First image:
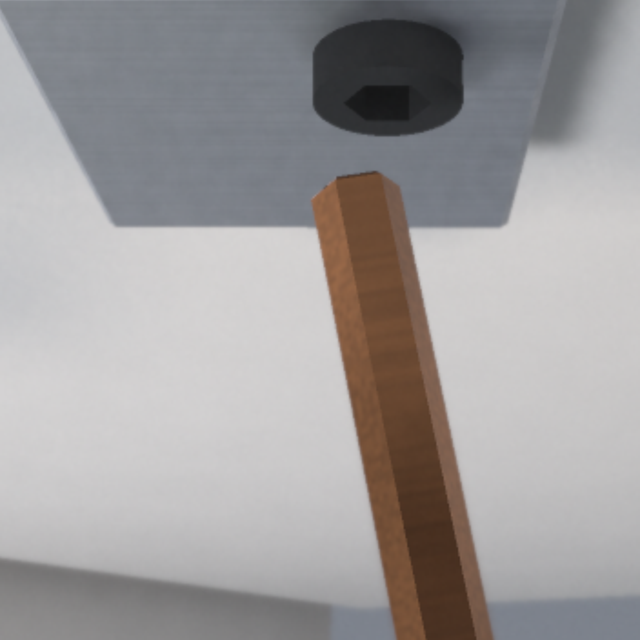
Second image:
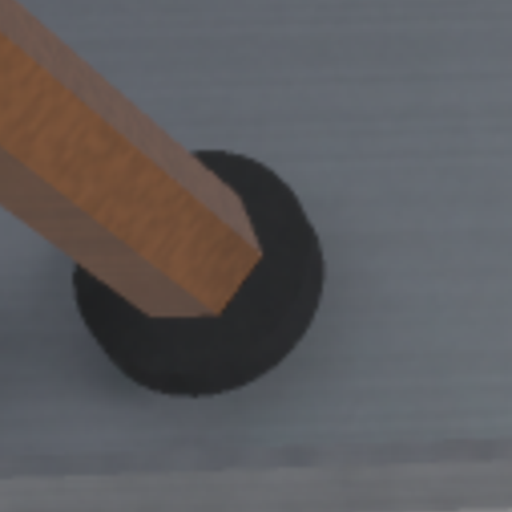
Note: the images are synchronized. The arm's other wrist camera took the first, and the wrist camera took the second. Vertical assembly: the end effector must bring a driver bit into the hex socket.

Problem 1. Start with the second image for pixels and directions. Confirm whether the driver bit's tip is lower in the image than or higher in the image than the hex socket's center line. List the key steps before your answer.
Tip at [198, 259], hex socket at [192, 259]
Gap along the axis ≈ 11.9 mm
Pushed straight in, it lands at [235, 317]
Its miss has a component of 57.8 px down in the image
Scale that way ≈ 13.62 px/mm
Offset = 57.8 / 13.62 = 4.2 mm
Answer: lower
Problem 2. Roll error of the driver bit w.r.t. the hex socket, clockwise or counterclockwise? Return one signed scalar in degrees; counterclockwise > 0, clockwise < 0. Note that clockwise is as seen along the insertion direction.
-4
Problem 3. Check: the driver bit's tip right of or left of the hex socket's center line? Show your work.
Tip at [198, 259], hex socket at [192, 259]
Gap along the axis ≈ 11.9 mm
Pushed straight in, it lands at [235, 317]
Its miss has a component of 52.8 px right
Scale that way ≈ 14.01 px/mm
Offset = 52.8 / 14.01 = 3.8 mm
Answer: right
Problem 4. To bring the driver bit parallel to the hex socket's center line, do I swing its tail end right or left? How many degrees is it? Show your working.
Tip at [198, 259]
20 mm back along its center line: [67, 152]
If it were straight, that would be at [128, 147]
The difference has a component of 62.1 px left
At about 16.21 px/mm, that's 62.1 / 16.21 = 3.8 mm
Its tail end leans asin(3.8 / 20) = 11° that way, so its tip points right
Answer: 11 degrees right
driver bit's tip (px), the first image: [354, 188]
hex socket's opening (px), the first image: [387, 103]
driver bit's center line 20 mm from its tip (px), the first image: [390, 366]
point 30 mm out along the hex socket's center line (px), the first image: [387, 364]
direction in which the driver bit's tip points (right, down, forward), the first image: [-0.19, -0.96, 0.19]
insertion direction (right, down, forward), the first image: [0.01, -0.98, 0.19]
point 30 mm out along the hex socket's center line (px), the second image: [87, 94]
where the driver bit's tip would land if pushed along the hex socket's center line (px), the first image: [355, 84]
